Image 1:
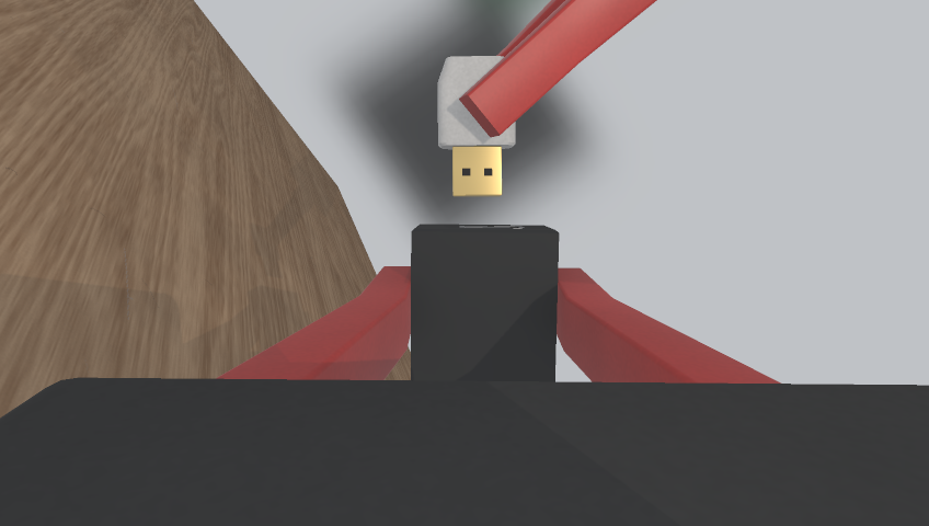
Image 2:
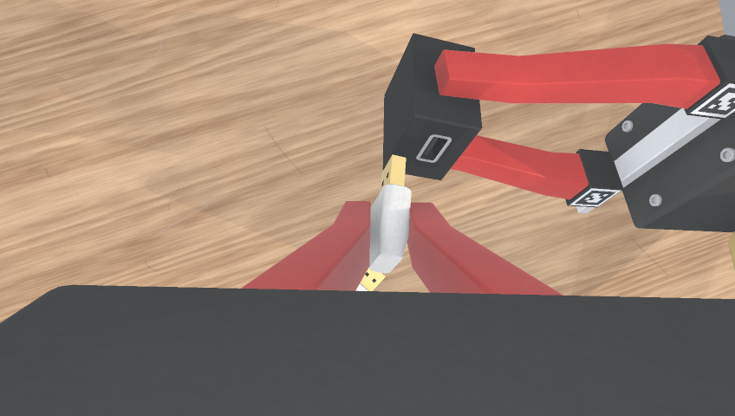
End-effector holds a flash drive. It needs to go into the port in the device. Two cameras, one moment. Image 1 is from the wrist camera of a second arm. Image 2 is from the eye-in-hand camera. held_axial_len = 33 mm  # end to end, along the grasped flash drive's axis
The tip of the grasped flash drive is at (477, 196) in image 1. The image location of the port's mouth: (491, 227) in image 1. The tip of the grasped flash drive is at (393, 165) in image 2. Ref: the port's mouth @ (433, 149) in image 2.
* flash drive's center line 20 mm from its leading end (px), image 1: (476, 114)
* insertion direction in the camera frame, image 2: [0.03, -0.88, 0.48]
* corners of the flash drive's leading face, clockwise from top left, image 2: (392, 153), (406, 157), (394, 176), (381, 173)
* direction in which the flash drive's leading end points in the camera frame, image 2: [0.10, -0.88, 0.47]
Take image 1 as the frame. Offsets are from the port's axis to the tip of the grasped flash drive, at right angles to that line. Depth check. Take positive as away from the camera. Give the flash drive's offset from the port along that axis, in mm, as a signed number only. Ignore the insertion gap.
+12.2
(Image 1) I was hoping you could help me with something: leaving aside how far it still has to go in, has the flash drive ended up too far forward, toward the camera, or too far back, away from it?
back
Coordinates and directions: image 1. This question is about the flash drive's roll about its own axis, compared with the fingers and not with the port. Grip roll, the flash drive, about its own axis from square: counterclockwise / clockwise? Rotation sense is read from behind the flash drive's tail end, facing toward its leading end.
clockwise
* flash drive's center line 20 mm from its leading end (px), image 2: (388, 222)
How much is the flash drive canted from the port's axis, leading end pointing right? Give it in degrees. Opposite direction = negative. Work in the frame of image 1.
1
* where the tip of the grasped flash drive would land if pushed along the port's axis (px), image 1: (476, 224)
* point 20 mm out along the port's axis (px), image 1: (493, 138)
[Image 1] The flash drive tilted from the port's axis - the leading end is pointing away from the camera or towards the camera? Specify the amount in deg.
4 degrees towards
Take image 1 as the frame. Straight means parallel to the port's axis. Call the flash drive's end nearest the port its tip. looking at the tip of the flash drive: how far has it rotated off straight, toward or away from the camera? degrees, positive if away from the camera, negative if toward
-4°
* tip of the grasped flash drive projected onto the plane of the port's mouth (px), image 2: (393, 147)
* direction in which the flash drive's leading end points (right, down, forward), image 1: [0.01, 1.00, 0.05]
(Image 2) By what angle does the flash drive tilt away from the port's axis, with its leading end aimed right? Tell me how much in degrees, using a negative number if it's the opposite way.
4
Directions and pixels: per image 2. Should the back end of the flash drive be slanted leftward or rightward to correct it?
It should be slanted rightward.
